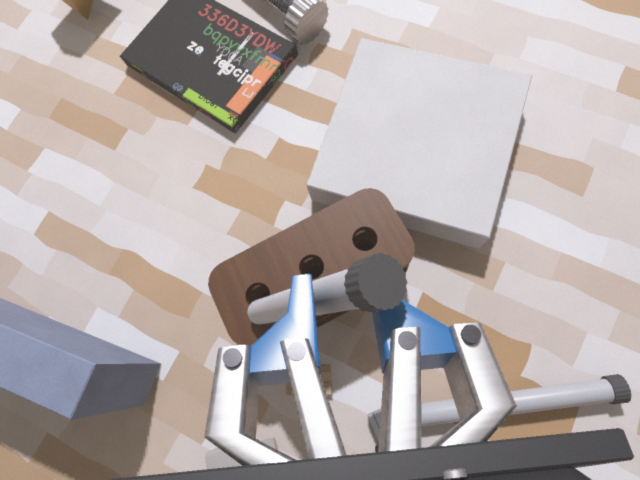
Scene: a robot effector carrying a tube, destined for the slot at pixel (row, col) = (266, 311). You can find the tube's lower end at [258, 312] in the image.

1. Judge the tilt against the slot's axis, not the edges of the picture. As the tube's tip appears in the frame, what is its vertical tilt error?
Tip tilted up
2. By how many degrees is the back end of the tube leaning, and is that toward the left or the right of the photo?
29°, toward the right.
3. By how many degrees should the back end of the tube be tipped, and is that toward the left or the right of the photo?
29°, toward the left.
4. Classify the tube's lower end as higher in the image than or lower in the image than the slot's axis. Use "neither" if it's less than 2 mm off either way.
lower
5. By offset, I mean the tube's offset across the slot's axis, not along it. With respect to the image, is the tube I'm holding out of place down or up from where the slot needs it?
down
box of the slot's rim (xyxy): [298, 254, 324, 279]
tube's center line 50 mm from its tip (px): [300, 301]
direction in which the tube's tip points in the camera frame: [-0.39, 0.22, 0.89]
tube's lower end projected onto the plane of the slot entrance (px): [260, 313]
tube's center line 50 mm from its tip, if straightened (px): [223, 296]
